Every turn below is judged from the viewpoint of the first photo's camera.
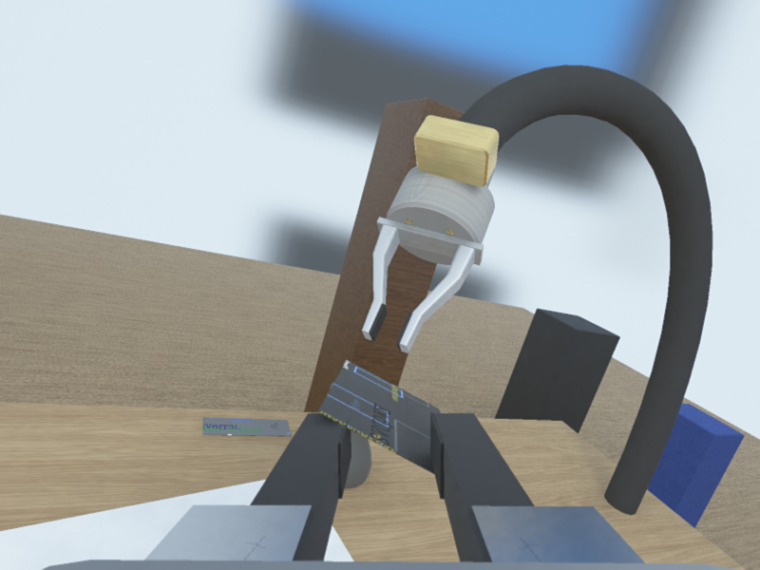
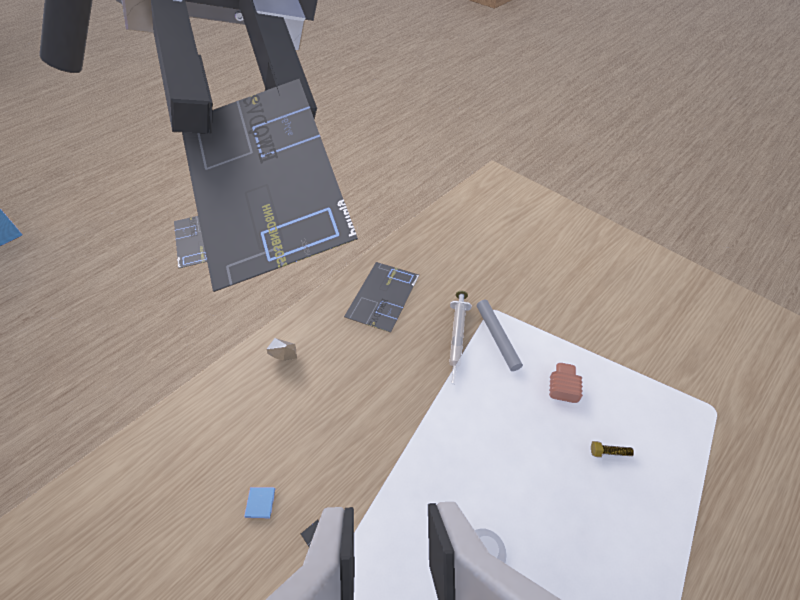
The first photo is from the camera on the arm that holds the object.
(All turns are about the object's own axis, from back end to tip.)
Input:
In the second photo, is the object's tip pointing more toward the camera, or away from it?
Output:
toward
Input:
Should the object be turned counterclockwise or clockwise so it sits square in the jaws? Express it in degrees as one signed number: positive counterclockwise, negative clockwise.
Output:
28
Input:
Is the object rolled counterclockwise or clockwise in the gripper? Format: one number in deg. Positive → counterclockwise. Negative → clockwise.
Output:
-28
